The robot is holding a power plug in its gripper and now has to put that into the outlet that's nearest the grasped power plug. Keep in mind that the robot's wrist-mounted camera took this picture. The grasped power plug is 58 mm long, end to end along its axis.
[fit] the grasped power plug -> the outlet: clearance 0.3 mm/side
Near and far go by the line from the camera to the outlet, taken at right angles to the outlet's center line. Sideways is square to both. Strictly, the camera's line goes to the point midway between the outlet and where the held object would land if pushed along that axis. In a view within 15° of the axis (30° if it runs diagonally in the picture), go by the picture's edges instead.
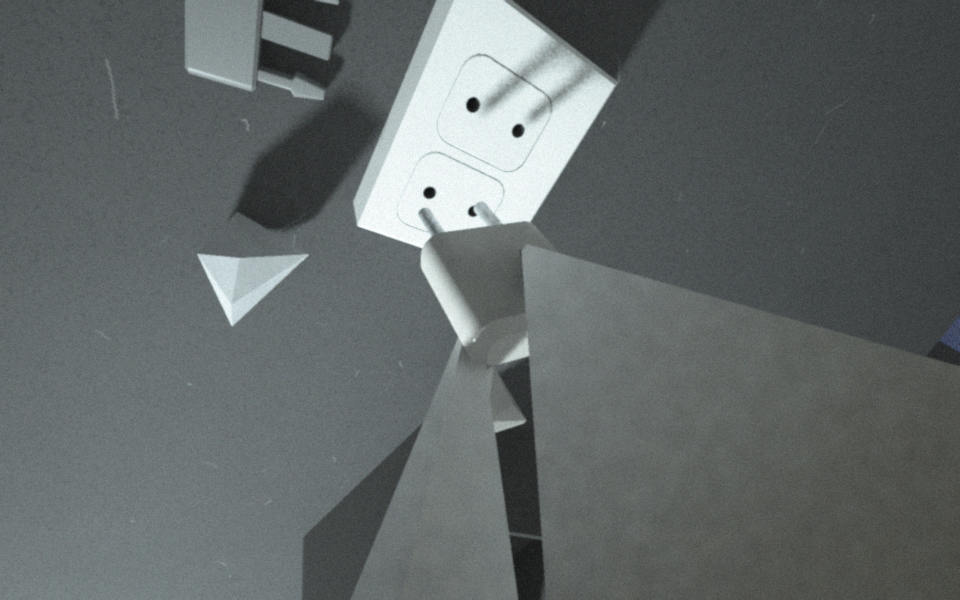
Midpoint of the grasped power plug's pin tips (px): (452, 209)
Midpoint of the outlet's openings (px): (452, 202)
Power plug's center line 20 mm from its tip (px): (478, 245)
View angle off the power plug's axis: 38.3°
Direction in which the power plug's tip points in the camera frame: [-0.41, -0.65, 0.64]
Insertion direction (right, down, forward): [-0.30, -0.59, 0.75]
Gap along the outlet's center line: 21 mm
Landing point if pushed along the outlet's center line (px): (437, 183)

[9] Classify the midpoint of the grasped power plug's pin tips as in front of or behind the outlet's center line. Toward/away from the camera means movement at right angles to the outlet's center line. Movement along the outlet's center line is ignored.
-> In front

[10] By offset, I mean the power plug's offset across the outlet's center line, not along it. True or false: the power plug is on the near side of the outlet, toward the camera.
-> True

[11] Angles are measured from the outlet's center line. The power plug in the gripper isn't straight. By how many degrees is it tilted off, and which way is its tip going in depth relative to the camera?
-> 9.3°, tip toward the camera

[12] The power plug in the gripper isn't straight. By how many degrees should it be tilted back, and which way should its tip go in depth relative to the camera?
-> 9.3°, tip away from the camera

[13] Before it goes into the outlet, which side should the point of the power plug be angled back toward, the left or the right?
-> It should be angled back toward the right.

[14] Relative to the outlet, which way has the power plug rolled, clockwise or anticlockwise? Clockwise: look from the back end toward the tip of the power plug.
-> Anticlockwise

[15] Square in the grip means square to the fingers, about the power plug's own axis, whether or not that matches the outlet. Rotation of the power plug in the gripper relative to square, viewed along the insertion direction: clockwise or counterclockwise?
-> Counterclockwise

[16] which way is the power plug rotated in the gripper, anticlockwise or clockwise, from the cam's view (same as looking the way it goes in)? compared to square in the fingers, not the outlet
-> anticlockwise

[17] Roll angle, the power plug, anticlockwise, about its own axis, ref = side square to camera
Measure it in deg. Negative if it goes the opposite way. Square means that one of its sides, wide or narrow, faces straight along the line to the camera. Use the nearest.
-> -36.0
